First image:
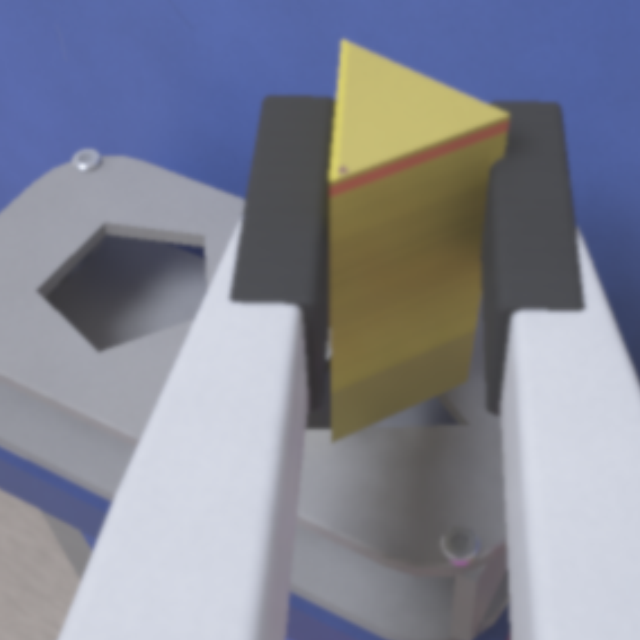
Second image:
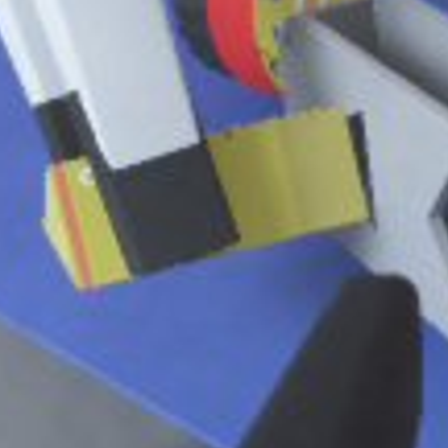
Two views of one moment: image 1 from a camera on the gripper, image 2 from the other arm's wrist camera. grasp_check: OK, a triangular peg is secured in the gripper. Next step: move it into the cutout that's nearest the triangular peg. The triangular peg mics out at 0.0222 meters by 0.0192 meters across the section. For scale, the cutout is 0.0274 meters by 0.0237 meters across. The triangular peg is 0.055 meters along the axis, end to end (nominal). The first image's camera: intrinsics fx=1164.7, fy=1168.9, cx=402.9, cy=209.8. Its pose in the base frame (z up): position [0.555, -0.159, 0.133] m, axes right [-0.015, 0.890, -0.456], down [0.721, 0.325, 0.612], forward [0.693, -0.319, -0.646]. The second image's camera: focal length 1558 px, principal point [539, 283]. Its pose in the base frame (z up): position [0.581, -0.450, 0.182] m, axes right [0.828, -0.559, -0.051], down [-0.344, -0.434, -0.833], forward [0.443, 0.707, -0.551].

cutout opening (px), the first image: [371, 383]
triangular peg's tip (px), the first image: [380, 377]
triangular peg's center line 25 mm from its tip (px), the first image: [385, 273]
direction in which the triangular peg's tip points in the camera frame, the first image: [-0.04, 0.65, 0.76]
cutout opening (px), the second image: [350, 158]
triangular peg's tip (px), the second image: [343, 161]
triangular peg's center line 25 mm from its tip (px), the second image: [218, 190]
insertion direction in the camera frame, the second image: [0.83, -0.34, 0.44]
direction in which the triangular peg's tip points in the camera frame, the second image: [0.87, -0.25, 0.43]
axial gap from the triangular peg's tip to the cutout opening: 1.0 mm
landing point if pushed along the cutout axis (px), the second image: [348, 160]
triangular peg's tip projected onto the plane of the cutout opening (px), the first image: [380, 382]
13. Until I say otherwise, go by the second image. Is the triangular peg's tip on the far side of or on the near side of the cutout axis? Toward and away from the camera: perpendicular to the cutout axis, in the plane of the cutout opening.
far side
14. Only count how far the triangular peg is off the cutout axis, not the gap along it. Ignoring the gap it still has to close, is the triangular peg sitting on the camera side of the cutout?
No
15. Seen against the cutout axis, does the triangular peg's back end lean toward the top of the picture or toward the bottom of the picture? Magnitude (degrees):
6 degrees up
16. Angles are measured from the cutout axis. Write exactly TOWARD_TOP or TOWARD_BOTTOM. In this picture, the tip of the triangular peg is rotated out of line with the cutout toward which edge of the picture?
TOWARD_BOTTOM
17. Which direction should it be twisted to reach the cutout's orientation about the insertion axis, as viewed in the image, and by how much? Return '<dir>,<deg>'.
clockwise,26
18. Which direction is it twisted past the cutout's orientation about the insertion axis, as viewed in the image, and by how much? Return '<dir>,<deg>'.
counterclockwise,26
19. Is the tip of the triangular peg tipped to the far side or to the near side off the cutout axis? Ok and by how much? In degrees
1 degree to the near side
